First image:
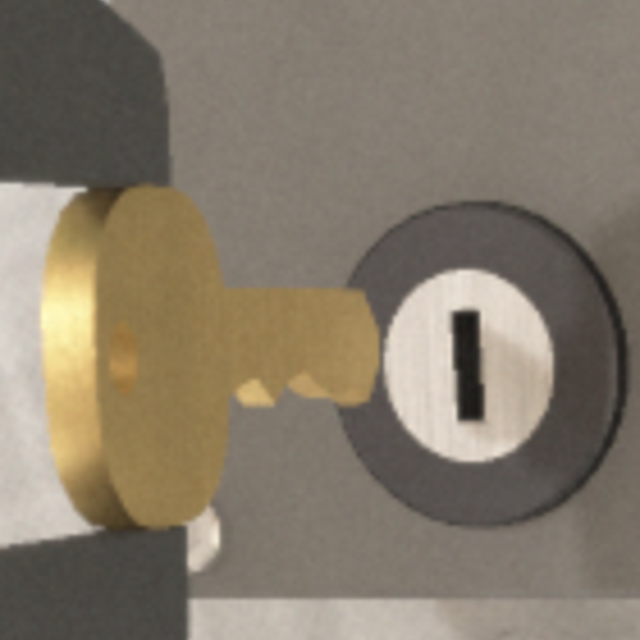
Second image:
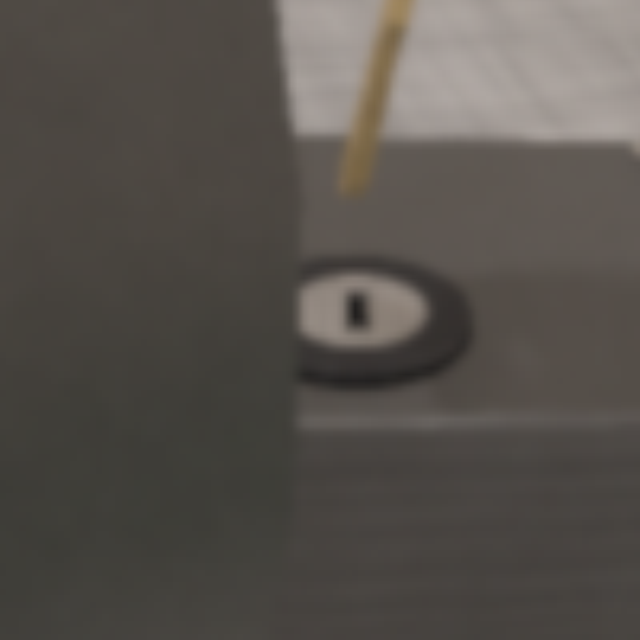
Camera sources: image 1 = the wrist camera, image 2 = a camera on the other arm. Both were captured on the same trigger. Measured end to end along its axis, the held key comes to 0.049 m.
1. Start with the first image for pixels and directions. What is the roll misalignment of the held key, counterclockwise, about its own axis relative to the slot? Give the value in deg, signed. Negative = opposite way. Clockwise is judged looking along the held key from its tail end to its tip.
0
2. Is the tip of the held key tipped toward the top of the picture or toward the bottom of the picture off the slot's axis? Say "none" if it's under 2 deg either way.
none
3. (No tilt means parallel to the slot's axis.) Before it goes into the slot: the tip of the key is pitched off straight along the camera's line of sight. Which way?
Away from the lens
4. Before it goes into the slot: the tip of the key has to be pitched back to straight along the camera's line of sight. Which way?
Toward the lens
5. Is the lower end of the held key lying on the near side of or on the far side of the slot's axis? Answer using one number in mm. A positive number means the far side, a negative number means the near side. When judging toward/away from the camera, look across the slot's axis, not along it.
1
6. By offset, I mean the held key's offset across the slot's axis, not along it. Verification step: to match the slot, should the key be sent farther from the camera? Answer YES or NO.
NO
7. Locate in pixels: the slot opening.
(468, 366)
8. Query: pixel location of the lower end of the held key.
(364, 347)
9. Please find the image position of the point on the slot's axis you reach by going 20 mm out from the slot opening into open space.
(327, 385)
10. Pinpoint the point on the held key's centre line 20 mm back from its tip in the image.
(260, 352)
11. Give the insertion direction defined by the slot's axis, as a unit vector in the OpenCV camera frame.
[0.48, -0.08, 0.87]
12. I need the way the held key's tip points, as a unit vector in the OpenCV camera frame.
[0.31, -0.03, 0.95]
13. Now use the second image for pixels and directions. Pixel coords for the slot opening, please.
(357, 310)
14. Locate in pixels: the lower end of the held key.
(350, 191)
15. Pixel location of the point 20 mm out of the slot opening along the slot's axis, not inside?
(363, 142)
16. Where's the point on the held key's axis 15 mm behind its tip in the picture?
(384, 61)
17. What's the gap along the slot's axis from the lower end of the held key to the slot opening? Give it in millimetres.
13 mm
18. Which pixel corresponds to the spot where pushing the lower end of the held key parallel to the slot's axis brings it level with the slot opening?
(347, 299)
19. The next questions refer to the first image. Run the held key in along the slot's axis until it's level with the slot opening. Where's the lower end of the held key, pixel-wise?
(454, 336)
